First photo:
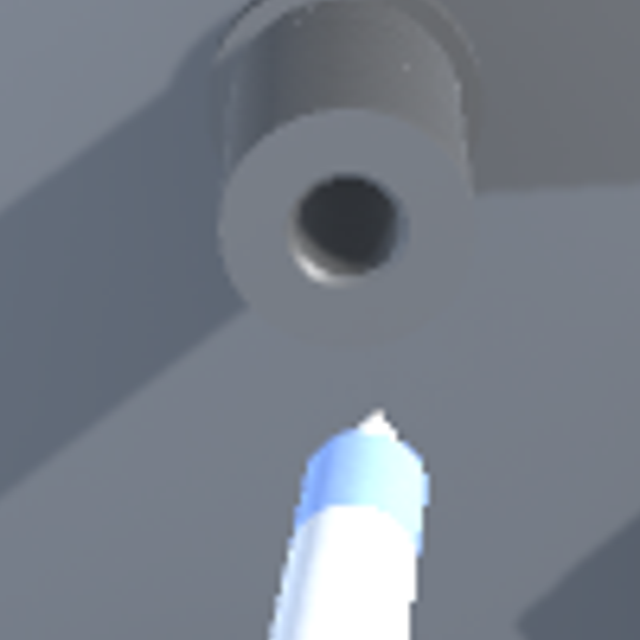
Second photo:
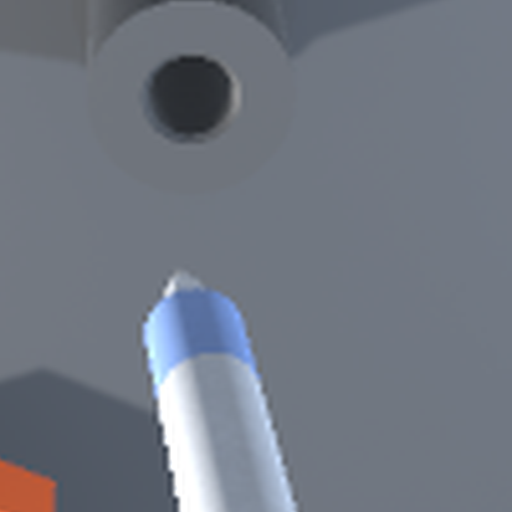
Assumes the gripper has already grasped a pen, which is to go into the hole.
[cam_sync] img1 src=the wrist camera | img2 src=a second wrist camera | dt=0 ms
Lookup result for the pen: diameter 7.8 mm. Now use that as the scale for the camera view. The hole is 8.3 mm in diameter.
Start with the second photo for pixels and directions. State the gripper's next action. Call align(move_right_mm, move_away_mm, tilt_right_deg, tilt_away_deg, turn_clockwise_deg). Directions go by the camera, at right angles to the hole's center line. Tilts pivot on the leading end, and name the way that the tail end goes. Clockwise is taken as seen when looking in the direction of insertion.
align(2.2, -0.7, -4, -2, 0)
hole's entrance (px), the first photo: (347, 230)
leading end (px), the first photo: (377, 418)
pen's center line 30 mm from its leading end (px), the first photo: (343, 609)
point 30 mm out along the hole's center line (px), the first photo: (350, 369)
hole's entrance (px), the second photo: (191, 97)
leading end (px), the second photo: (180, 273)
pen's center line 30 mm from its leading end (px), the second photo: (220, 440)
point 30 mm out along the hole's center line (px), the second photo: (200, 208)
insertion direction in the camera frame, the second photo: [-0.08, -0.60, 0.80]
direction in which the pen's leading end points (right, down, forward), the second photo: [-0.15, -0.62, 0.77]
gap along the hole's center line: 42.8 mm
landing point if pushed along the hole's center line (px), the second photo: (169, 106)
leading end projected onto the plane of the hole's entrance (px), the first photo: (369, 213)
